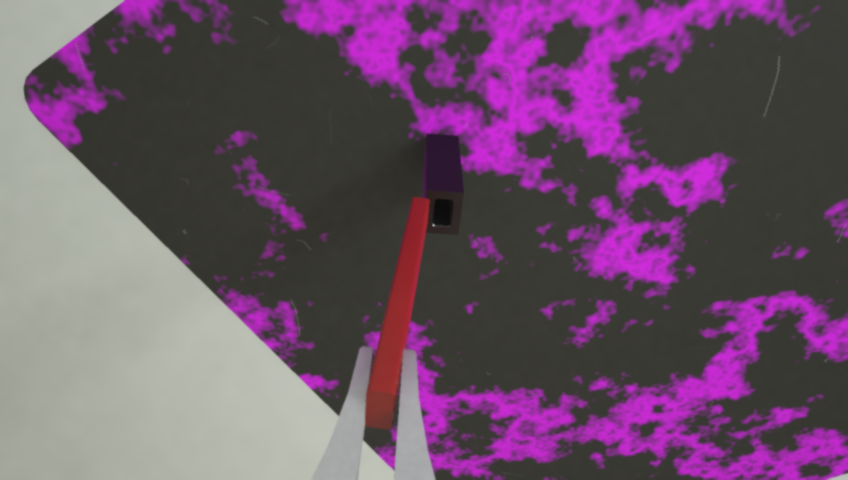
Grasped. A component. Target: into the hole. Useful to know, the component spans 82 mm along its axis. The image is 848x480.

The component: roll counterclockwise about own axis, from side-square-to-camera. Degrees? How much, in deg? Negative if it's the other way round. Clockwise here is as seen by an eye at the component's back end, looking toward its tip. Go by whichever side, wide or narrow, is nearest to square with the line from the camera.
6

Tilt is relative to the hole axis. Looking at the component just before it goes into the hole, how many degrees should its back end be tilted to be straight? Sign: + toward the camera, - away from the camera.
-5°

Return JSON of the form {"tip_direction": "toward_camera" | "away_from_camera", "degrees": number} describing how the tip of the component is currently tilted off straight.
{"tip_direction": "away_from_camera", "degrees": 5}

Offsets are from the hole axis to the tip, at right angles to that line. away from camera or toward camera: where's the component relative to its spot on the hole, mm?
toward camera, 8 mm
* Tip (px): (419, 211)
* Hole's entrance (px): (442, 213)
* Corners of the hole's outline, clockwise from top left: (434, 199), (453, 200), (450, 226), (432, 225)
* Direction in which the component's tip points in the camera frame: [0.09, -0.49, 0.87]
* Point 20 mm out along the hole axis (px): (443, 248)
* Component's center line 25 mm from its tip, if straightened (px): (418, 260)
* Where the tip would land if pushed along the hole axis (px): (420, 191)
